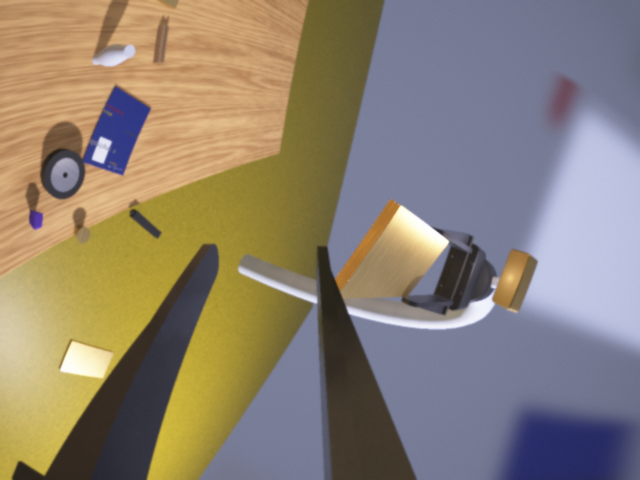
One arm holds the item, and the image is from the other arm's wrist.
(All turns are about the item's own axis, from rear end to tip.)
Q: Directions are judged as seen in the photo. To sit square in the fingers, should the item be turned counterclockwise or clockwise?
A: counterclockwise
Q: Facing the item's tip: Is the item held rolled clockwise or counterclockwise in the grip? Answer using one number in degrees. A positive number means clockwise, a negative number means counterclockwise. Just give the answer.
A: 17.9
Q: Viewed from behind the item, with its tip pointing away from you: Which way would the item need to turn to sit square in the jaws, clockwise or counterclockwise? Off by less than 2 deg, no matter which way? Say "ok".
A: clockwise
